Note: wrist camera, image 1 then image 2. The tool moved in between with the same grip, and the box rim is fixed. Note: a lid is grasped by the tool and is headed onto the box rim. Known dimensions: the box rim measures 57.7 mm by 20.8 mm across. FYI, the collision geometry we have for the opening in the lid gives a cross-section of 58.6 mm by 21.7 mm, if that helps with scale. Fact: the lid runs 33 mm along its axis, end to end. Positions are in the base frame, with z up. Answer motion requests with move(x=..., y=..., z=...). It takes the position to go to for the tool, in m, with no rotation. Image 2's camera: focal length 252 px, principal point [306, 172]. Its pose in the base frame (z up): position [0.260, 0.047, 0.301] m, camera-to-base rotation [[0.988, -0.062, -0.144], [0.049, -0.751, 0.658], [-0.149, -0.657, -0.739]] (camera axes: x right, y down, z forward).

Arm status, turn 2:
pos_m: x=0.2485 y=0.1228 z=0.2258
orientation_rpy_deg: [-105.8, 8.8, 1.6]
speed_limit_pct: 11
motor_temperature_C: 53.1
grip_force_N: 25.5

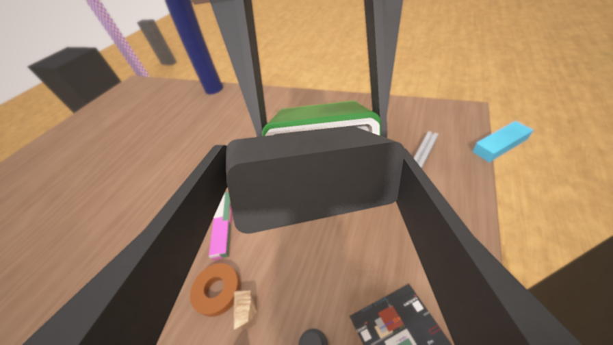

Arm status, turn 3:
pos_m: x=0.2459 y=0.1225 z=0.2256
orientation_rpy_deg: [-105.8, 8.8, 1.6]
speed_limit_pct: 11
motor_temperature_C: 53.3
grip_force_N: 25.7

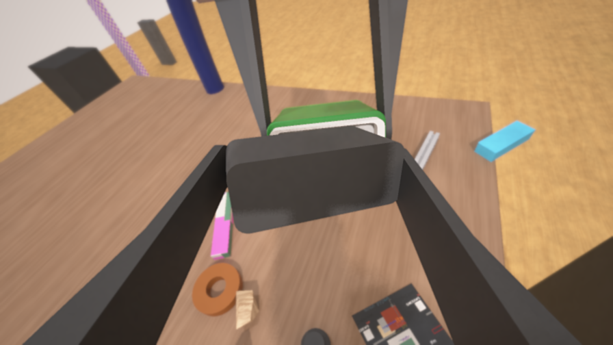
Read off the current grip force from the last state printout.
25.7 N
